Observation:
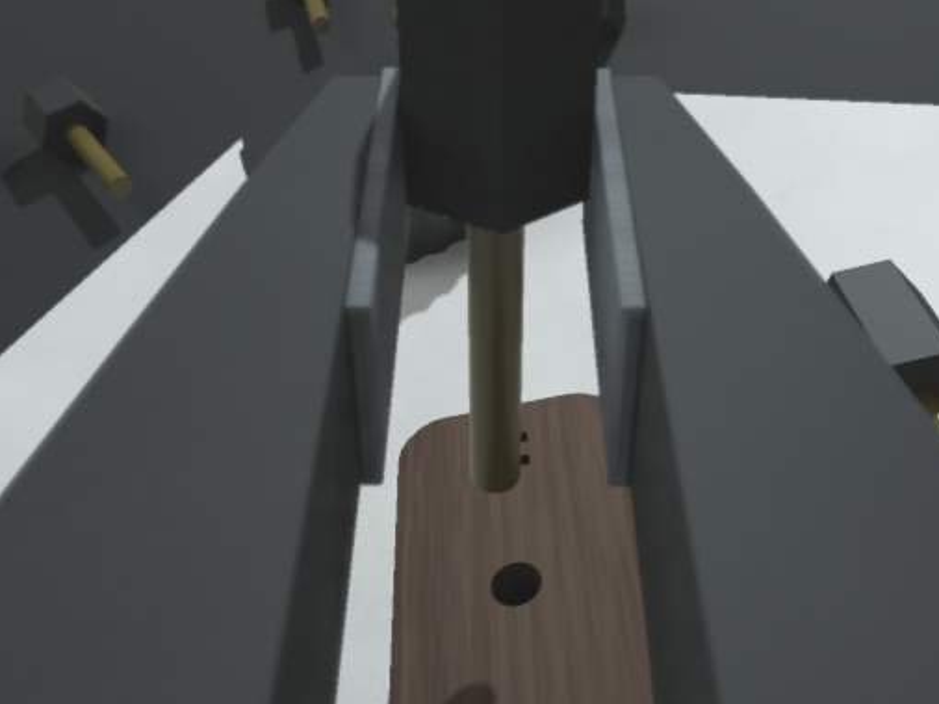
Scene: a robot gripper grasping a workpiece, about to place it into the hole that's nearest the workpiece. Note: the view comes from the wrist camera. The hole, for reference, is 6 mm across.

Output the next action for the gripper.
Tilt the workpiece's rear end 11° left and 6° to the far side, pivoting on its tip. Shift the workpiece 1.4 mm left and 2.5 mm to the near side. Then push it straight in.
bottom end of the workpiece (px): [495, 473]
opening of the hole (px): [516, 583]
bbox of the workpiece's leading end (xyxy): [470, 453, 520, 493]
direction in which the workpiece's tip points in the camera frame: [0.00, 0.84, 0.54]
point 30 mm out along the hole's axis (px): [457, 390]
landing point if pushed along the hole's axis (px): [522, 563]
